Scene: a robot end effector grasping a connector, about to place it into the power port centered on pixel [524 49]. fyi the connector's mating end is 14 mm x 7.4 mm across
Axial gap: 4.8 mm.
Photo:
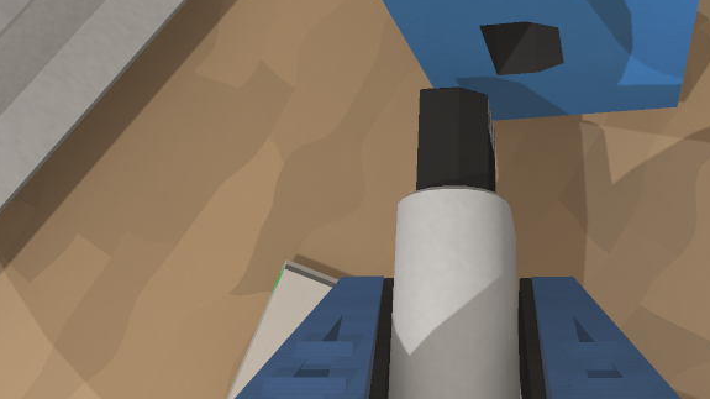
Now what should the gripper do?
Swing the connector's back end 8° to the far side, pivoting on its leading end. Roll it 3° counterclockwise, as seen from its back end. Move the connector 7.7 mm right and 7.6 mm to the near side. Then push it straight in.
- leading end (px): (460, 114)
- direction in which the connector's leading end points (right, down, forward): [0.01, -0.85, 0.52]
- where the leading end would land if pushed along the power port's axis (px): (459, 76)
